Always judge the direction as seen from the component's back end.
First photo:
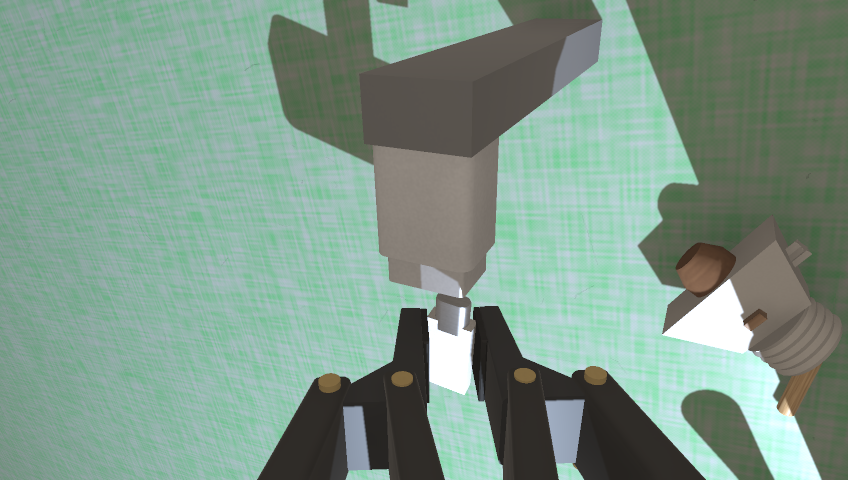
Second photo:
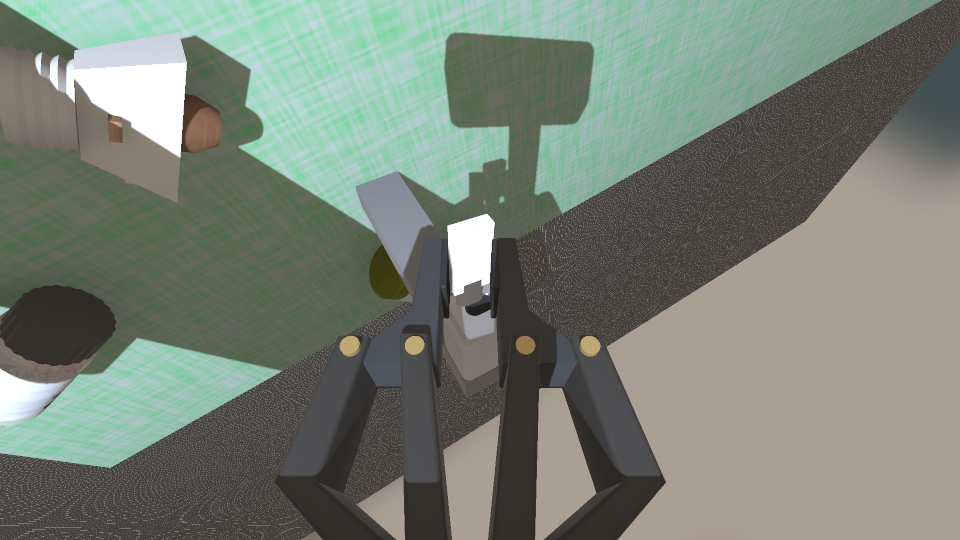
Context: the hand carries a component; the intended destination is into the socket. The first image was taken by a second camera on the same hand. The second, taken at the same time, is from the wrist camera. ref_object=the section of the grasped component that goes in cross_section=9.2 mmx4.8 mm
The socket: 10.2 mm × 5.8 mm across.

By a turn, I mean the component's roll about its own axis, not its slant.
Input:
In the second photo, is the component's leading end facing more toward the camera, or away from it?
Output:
away

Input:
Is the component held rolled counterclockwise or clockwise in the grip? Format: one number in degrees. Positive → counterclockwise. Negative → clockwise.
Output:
28

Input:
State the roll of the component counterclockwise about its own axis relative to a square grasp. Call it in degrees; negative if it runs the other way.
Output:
28
